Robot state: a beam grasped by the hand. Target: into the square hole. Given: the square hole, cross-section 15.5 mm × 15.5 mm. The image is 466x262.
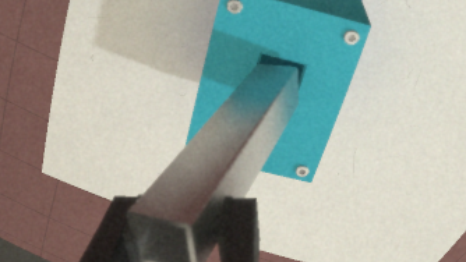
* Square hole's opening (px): (277, 79)
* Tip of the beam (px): (277, 85)
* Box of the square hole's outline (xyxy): [251, 54, 304, 102]
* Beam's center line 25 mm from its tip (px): (254, 117)
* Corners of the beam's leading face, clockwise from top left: (255, 63), (297, 67), (298, 106), (257, 102)
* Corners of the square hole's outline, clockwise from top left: (261, 54), (304, 65), (292, 102), (251, 92)
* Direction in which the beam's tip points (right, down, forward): [0.30, -0.28, 0.91]
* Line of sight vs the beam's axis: 29°
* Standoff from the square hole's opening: 5.0 mm
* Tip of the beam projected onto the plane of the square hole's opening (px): (277, 78)
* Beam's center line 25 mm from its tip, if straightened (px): (274, 123)
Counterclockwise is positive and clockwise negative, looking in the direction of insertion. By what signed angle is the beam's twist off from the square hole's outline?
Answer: +18°
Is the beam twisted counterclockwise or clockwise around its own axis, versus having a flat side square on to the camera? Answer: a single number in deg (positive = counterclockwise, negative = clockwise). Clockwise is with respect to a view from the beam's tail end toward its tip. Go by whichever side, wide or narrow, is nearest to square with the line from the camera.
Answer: +33
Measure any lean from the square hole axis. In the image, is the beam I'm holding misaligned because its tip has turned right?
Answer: Yes
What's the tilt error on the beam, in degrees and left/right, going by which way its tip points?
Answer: 15° right
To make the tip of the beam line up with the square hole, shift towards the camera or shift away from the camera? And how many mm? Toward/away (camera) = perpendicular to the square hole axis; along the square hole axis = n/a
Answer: 0.2 mm away
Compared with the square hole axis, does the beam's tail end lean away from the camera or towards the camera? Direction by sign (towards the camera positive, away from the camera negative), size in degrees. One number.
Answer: +3
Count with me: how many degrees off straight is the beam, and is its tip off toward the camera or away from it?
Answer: 3 degrees, away from the camera.
